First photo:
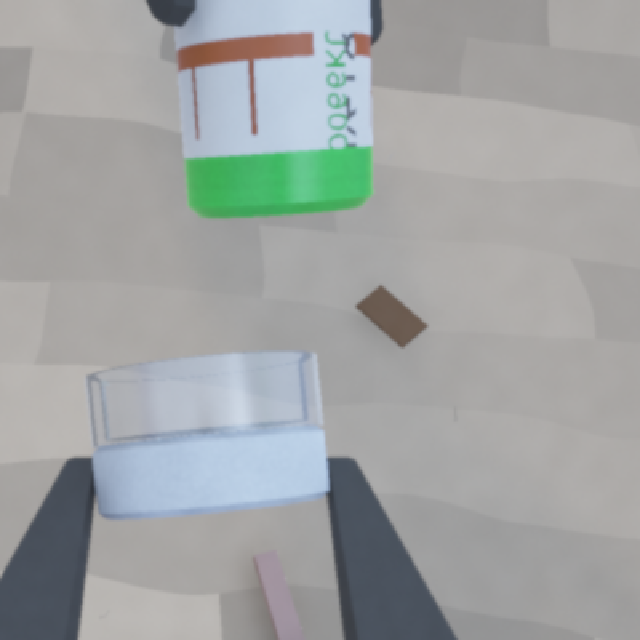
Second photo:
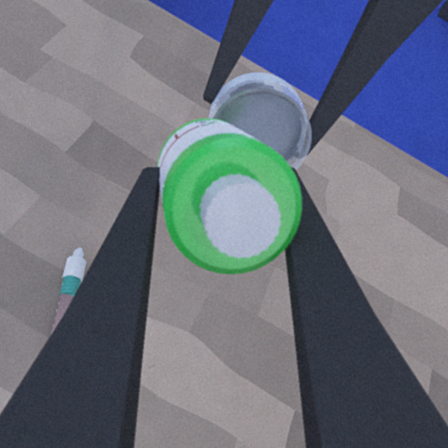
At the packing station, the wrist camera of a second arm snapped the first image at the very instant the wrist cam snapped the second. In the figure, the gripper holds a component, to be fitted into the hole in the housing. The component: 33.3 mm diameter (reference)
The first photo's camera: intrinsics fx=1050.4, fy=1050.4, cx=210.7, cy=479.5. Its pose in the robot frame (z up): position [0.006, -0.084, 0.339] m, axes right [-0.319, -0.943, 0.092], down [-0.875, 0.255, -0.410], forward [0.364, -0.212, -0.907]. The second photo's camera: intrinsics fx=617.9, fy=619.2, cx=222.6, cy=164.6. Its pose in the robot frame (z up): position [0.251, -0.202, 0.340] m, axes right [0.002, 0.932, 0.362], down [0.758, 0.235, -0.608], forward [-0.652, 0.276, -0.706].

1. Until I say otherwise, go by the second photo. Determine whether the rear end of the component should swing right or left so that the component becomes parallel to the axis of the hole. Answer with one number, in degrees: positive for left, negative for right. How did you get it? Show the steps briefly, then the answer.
Leading end at x=206, y=166
50 mm back along its center line: x=225, y=194
If it were straight, that would be at x=203, y=239
The difference has a component of 25.6 px right
At about 3.76 px/mm, that's 25.6 / 3.76 = 6.8 mm
Its rear end leans asin(6.8 / 50) = 8° that way, so its leading end points left
So: 8

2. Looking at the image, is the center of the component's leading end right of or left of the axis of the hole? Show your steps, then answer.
Leading end at x=206, y=166, hole at x=260, y=138
Gap along the axis ≈ 27.5 mm
Pushed straight in, it lands at x=207, y=138
Its miss has a component of 52.4 px left
Scale that way ≈ 2.61 px/mm
Offset = 52.4 / 2.61 = 20.1 mm
So: Left

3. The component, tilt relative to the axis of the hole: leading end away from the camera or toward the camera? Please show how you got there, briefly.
Leading end at x=206, y=166
50 mm back along its center line: x=225, y=194
If it were straight, that would be at x=203, y=239
The difference has a component of 40.1 px toward the camera
At about 3.36 px/mm, that's 40.1 / 3.36 = 11.9 mm
Its rear end leans asin(11.9 / 50) = 14° that way, so its leading end points away from the camera
So: Away
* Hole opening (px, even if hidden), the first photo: x=200, y=367
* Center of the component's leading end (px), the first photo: x=280, y=211
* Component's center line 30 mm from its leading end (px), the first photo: x=272, y=31
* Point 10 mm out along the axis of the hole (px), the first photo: x=194, y=308
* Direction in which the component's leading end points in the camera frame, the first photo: [0.07, 0.95, 0.29]
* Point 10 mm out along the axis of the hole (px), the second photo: x=261, y=147
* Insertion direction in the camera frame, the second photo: [-0.01, -0.39, 0.92]
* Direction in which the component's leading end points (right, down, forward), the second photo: [-0.13, -0.14, 0.98]
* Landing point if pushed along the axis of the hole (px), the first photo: x=295, y=363

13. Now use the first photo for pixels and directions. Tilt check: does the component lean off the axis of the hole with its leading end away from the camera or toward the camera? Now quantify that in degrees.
Away, 16 deg

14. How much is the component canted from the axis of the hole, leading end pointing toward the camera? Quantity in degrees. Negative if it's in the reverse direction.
-16
